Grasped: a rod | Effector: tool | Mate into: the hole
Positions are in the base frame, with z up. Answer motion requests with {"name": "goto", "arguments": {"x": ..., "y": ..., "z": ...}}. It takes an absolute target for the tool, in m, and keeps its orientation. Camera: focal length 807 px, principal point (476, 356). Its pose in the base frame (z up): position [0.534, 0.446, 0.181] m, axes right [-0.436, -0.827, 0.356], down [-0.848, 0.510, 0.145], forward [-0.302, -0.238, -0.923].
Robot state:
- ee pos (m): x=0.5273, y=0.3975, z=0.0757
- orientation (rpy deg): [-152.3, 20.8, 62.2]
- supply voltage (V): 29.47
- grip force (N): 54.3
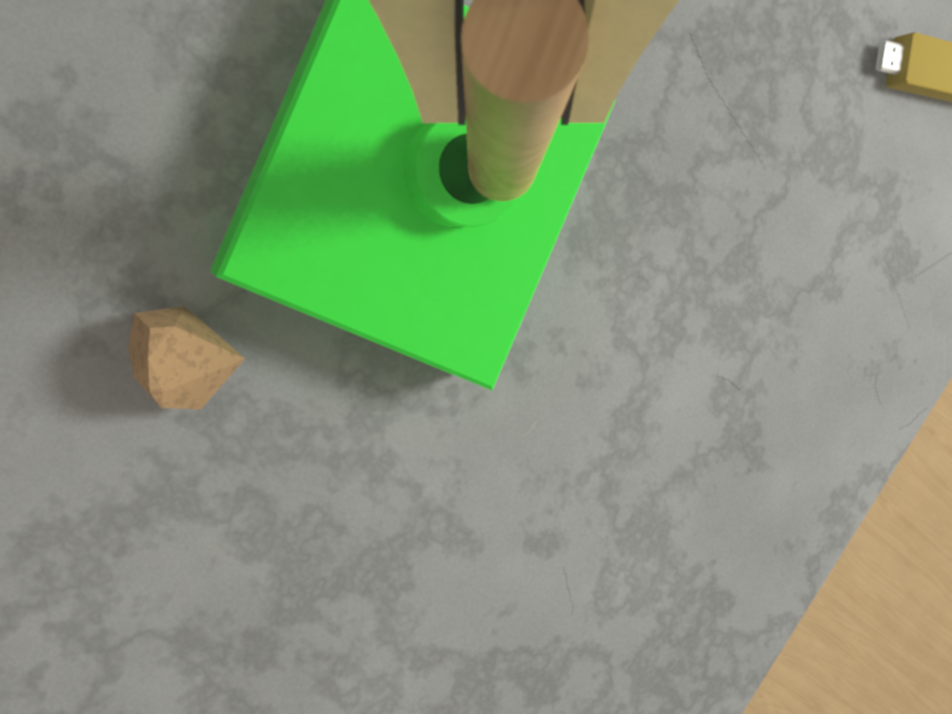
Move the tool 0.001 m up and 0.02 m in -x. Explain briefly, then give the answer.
Now at x=0.5273, y=0.3975, z=0.0757
Move by x=-0.0200, y=0.0000, z=0.0010
x: 0.5273 - 0.0200 = 0.5073
y: 0.3975 + 0.0000 = 0.3975
z: 0.0757 + 0.0010 = 0.0767
Answer: {"name": "goto", "arguments": {"x": 0.5073, "y": 0.3975, "z": 0.0767}}
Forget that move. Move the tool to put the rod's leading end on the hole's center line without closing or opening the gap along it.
{"name": "goto", "arguments": {"x": 0.5295, "y": 0.4023, "z": 0.0757}}
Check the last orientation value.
[-152.3, 20.8, 62.2]
